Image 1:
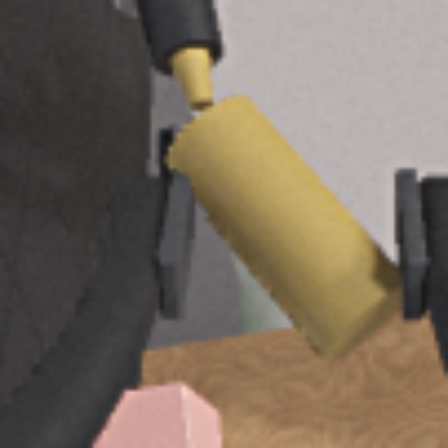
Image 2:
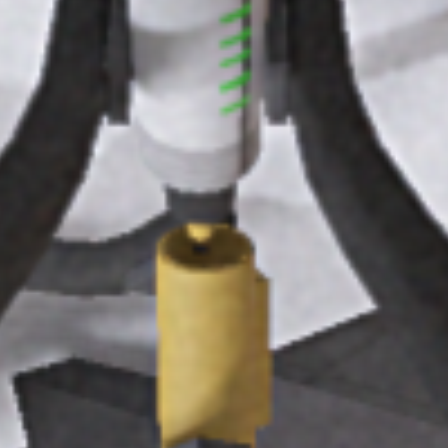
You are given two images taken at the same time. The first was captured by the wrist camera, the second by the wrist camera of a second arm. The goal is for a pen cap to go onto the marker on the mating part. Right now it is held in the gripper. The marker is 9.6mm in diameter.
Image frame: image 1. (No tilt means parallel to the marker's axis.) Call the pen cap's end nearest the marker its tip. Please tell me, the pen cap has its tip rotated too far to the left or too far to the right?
Too far to the left.
